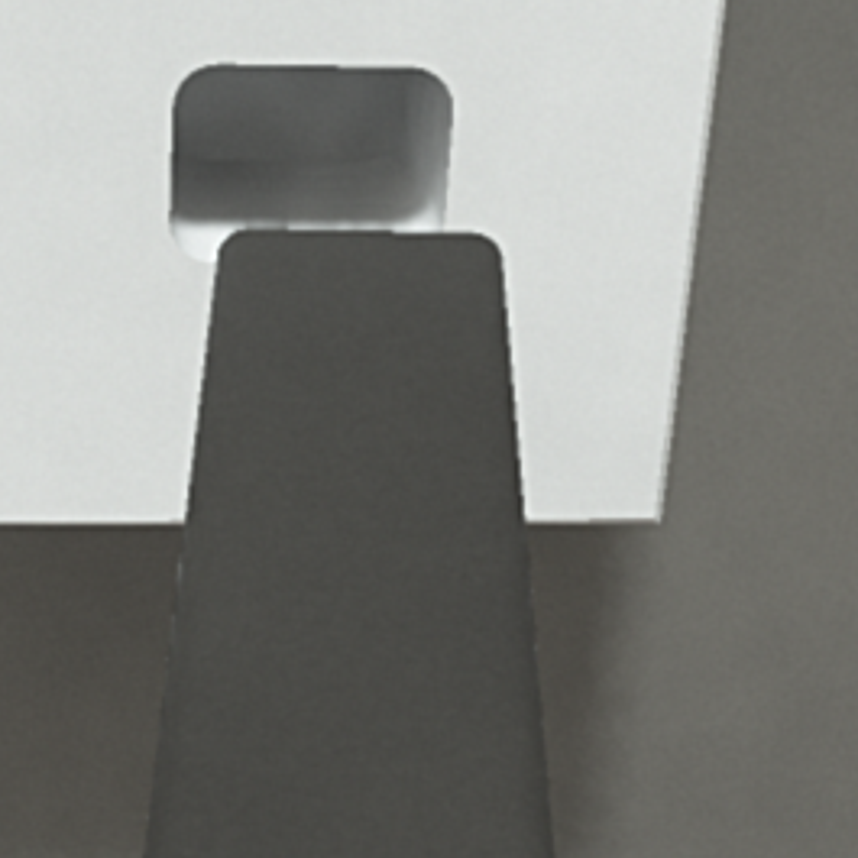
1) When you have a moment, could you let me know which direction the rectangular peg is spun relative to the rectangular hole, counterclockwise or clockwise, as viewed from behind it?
Counterclockwise

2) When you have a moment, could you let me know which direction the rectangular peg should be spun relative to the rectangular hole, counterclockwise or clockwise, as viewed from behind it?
Clockwise

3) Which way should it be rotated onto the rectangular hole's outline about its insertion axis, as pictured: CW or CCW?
CW

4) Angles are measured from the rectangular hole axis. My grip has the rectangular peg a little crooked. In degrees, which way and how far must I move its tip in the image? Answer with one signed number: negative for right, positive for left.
8.4°

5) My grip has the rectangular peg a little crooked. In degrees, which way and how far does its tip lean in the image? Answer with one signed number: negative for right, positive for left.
-8.4°

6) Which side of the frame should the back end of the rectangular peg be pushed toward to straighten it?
Right

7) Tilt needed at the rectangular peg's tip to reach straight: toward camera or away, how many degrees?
Away, 1.5°
